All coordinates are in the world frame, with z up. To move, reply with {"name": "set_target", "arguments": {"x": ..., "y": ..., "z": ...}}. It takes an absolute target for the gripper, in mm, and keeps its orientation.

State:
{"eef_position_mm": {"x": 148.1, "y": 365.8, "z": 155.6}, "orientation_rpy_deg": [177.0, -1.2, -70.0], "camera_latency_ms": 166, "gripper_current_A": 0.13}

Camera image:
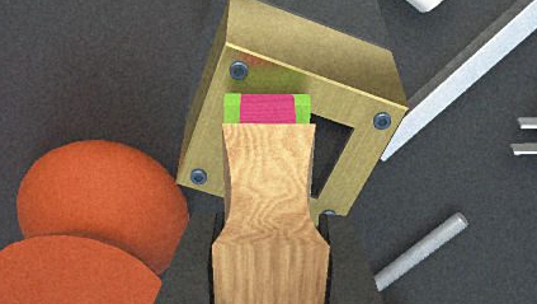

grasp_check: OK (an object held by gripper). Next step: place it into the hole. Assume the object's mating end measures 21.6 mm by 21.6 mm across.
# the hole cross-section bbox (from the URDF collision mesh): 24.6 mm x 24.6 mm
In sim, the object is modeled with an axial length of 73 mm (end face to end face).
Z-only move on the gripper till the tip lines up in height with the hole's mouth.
{"name": "set_target", "arguments": {"x": 148.1, "y": 365.8, "z": 153.9}}
